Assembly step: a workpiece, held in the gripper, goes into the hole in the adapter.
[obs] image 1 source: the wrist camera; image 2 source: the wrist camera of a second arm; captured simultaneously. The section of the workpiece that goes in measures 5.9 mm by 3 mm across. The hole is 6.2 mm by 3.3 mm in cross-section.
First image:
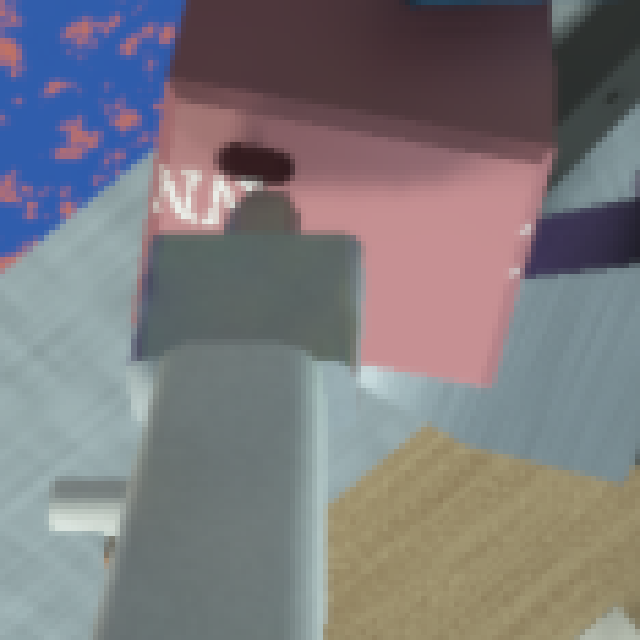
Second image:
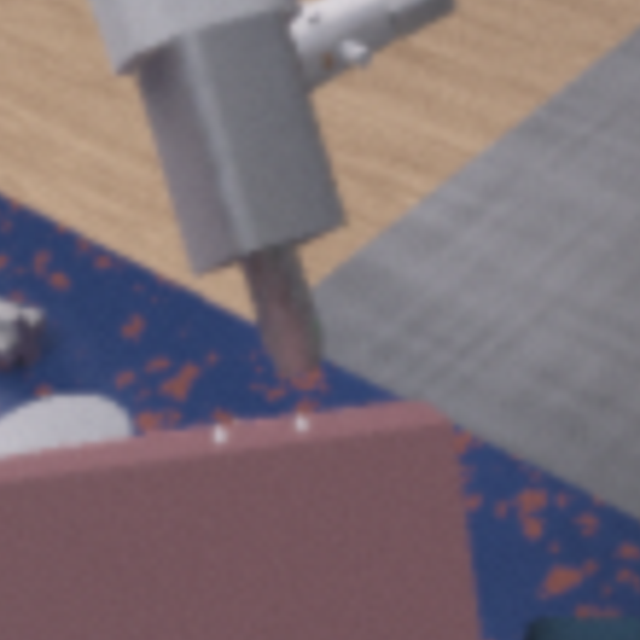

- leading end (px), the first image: [266, 198]
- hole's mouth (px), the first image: [255, 164]
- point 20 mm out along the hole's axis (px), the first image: [228, 314]
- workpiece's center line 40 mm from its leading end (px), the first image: [215, 611]
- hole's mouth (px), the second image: [330, 411]
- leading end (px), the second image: [302, 373]
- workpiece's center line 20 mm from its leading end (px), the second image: [210, 54]
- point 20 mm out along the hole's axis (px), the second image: [290, 84]
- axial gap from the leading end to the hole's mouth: 2 mm
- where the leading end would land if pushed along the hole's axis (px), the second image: [307, 414]
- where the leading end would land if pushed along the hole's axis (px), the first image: [269, 182]

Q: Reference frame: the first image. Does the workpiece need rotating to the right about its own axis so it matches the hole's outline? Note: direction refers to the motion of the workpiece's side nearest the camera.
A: yes

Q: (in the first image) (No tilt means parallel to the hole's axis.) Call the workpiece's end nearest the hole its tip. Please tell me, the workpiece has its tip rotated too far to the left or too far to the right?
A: Too far to the left.

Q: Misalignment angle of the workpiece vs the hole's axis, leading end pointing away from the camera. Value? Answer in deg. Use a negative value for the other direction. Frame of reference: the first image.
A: -9

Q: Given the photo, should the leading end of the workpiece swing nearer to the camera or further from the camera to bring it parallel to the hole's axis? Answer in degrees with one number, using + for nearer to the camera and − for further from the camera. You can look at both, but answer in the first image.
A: -9

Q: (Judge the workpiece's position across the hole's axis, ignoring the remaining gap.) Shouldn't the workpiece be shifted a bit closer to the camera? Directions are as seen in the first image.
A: Yes

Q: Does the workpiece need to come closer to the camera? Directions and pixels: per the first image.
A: Yes.

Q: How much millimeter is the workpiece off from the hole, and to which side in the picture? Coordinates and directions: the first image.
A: 1 mm to the right

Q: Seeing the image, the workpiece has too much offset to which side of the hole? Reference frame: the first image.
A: The right
